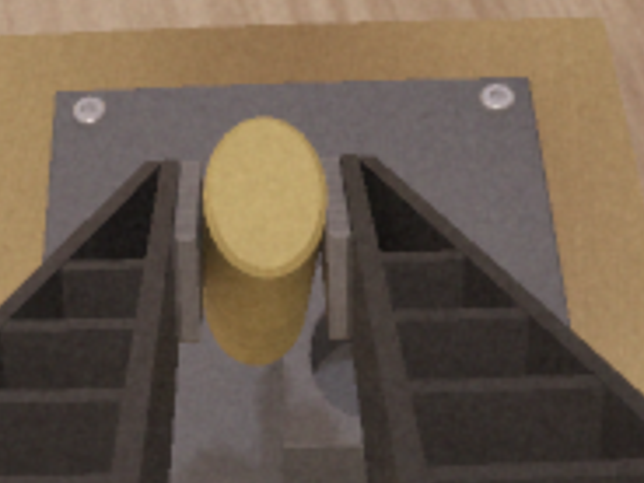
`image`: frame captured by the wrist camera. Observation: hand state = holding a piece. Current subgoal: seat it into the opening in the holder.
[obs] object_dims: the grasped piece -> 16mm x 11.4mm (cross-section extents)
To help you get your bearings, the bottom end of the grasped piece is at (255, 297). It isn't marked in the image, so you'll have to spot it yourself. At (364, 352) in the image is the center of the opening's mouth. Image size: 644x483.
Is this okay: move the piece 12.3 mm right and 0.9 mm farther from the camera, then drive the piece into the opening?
Not yet. Tilt the piece's tail end 4 deg left and 16 deg farther from the camera, pivoting on its leading end. Then make that move, and guide it straight in.
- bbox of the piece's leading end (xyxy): [209, 235, 300, 360]
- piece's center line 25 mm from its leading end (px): (264, 211)
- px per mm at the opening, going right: 8.7
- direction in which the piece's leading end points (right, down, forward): [0.02, 0.33, 0.94]
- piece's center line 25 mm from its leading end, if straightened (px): (248, 147)
